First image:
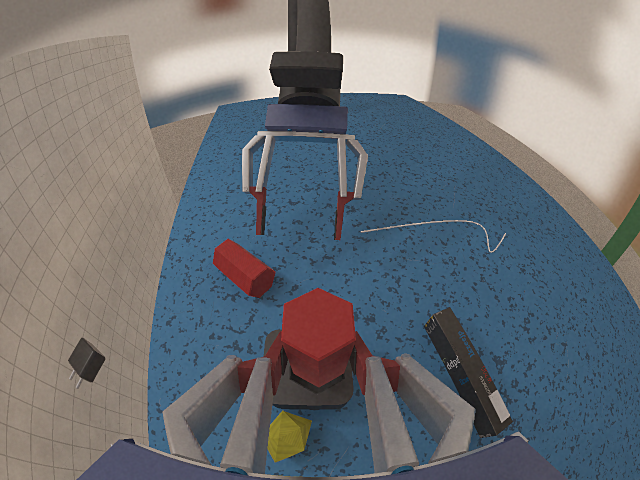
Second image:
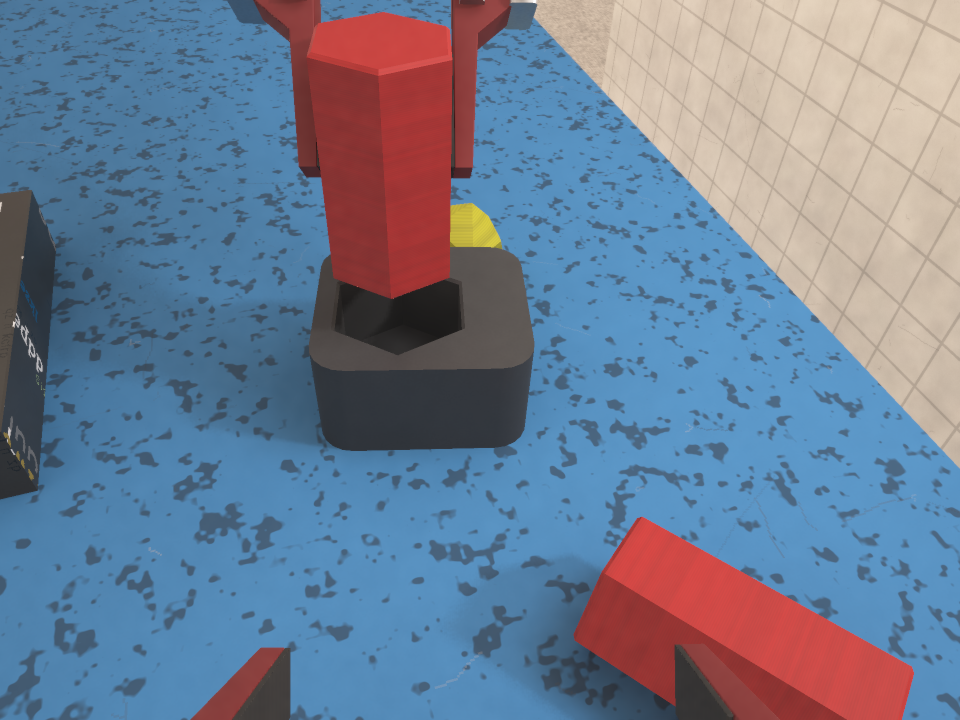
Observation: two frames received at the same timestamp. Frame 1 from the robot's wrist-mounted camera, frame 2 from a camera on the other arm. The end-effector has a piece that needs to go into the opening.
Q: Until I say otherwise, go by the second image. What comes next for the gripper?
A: It's lined up and straight, so guide it straight in.
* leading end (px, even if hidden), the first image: [318, 360]
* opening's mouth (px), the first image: [316, 364]
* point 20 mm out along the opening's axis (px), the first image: [316, 357]
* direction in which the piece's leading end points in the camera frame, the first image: [0.00, 0.70, 0.72]
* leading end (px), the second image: [392, 260]
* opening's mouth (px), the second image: [399, 304]
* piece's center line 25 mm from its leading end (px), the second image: [389, 193]
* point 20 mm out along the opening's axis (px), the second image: [396, 256]
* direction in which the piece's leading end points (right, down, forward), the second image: [-0.05, 0.72, 0.69]
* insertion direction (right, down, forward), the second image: [-0.05, 0.72, 0.69]
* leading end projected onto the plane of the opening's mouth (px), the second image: [395, 301]
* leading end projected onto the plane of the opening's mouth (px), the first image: [318, 366]
